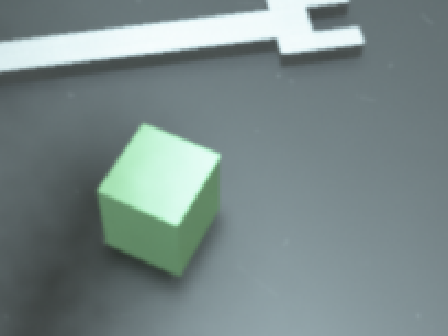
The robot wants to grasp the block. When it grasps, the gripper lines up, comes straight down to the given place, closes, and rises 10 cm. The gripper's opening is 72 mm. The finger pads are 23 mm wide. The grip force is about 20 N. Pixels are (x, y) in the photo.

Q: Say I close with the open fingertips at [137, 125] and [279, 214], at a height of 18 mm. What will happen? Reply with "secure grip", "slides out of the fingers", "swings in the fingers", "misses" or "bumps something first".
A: secure grip
